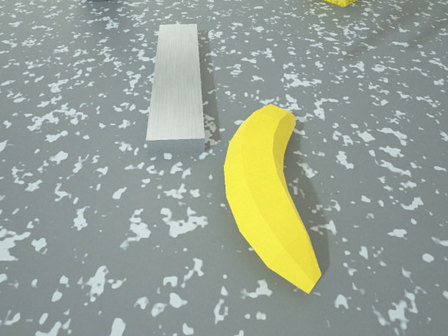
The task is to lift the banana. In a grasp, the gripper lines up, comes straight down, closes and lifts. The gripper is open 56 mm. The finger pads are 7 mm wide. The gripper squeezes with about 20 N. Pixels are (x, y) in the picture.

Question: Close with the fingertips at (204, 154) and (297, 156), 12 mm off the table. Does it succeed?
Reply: Yes.
